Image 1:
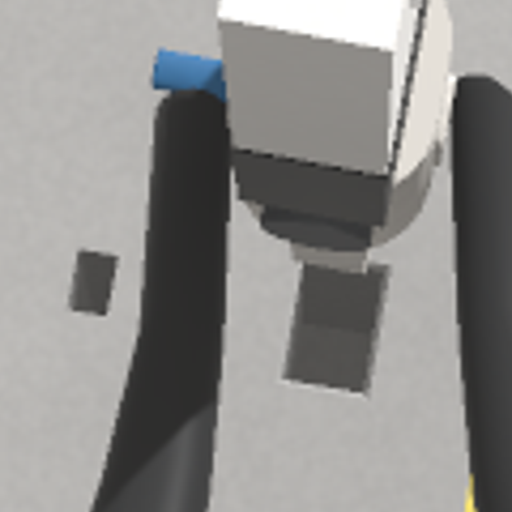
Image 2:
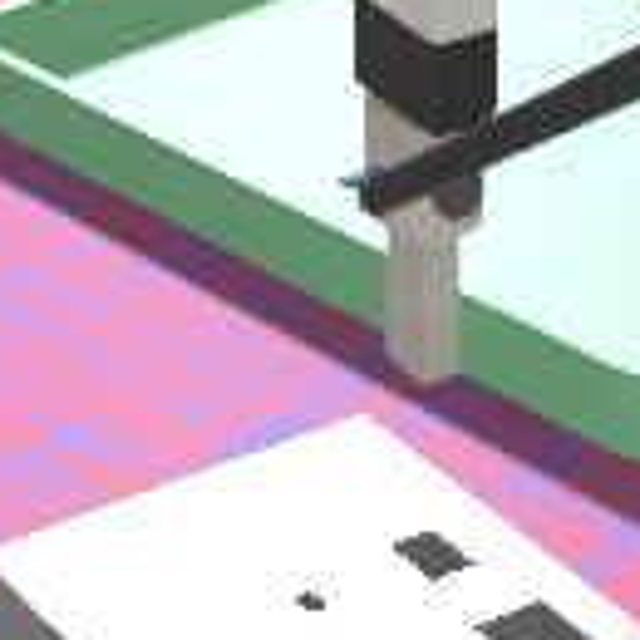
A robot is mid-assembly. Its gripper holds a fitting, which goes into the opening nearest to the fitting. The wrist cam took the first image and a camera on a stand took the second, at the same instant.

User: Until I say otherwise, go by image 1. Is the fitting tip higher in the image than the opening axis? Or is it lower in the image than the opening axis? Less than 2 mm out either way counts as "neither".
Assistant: neither
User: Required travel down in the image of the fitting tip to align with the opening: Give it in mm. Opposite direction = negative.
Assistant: 1.3
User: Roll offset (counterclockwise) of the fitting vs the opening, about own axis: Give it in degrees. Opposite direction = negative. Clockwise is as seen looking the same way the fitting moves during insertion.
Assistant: -1
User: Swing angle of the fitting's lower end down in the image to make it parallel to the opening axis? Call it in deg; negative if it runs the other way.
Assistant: 3
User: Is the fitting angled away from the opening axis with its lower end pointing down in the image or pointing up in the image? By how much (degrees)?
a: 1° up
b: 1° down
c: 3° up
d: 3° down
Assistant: c
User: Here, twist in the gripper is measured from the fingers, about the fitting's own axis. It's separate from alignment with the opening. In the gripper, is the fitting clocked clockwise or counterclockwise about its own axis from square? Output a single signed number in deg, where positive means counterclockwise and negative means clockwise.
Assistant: -11
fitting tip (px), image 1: (340,209)
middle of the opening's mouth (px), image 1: (333,323)
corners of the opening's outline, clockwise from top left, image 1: (303,256), (384,270), (363,392), (281,378)
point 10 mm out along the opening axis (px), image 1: (334,284)
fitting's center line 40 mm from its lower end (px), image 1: (340,13)
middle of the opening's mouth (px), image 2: (432,554)
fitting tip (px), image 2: (422,365)
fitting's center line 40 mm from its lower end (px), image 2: (425,11)
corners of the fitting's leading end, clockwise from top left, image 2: (386,356), (420,344), (457,374), (423,386)
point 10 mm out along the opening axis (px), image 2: (431,472)
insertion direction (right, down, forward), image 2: [0.03, 0.91, 0.42]
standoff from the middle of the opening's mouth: 22.1 mm
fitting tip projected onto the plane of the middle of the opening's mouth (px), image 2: (425,548)
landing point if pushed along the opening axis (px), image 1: (336,303)
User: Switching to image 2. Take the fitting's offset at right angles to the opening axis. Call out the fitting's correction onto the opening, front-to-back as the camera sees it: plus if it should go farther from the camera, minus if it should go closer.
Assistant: -1.1 mm
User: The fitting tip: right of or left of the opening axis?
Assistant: left
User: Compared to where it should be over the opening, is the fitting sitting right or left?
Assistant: left
